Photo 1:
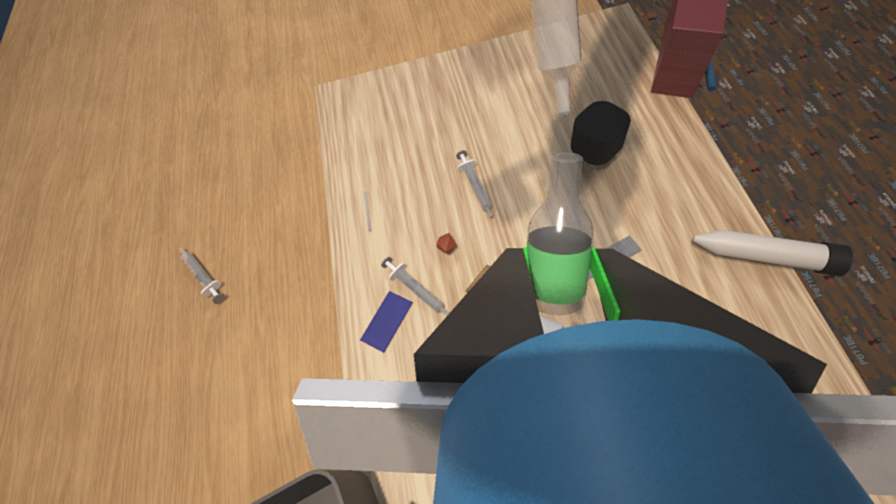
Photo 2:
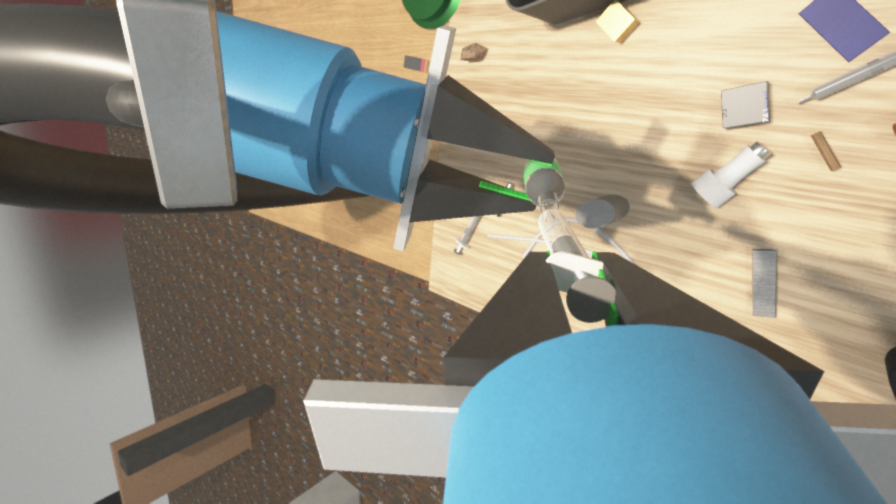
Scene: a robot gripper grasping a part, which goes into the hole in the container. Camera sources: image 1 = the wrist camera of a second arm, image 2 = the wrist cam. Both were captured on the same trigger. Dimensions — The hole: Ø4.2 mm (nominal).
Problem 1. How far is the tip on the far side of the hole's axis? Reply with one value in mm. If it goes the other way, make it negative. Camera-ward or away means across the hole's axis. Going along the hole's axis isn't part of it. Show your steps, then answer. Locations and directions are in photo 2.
Photo 2: tip at (547, 213), hole at (549, 207)
Photo 1: tip at (564, 113), hole at (566, 156)
Let g be the gap along the axis, d the offset away from photo 2's camera, and s the offset to the right in photo 2
s ≈ -1.5 mm
In photo 2 it looks 2.1 mm out along the axis: 0.43 g + 0.9 d + 0.01 s = 2.1
In photo 1 it looks 10.5 mm out along the axis: 0.96 g + 0.18 d + 0.21 s = 10.5
Solving: g = 11.9 mm, d = -3.3 mm
Answer: -3.3

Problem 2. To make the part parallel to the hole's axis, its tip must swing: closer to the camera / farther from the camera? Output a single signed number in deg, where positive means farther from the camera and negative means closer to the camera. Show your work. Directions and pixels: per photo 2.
If it were straight, the part would be seen about 26° from end-on
It's seen about 17° from end-on
Its back end leans 26 - 17 = 9° closer to the camera, so its tip points farther from the camera
Answer: -9

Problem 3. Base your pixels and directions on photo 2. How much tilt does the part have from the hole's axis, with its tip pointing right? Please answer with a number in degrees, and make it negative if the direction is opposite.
-5

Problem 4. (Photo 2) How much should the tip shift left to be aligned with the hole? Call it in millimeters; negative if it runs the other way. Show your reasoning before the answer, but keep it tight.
Tip at (547, 213), hole at (549, 207)
Gap along the axis ≈ 11.8 mm
Pushed straight in, it lands at (544, 201)
Its miss has a component of 3.5 px left
Scale that way ≈ 2.36 px/mm
Offset = 3.5 / 2.36 = 1.5 mm
Answer: -1.5
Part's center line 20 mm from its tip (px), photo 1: (556, 25)
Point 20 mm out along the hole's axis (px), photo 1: (573, 76)
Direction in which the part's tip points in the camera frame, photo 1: [0.21, 0.86, 0.46]
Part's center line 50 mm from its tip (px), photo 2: (569, 256)
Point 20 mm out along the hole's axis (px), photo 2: (554, 228)
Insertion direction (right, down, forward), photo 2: [0.10, -0.50, 0.86]
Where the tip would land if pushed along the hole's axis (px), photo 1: (560, 159)

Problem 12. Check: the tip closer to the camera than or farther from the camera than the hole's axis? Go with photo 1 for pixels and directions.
Closer

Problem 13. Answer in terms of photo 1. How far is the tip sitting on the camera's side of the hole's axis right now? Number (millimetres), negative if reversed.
3.2
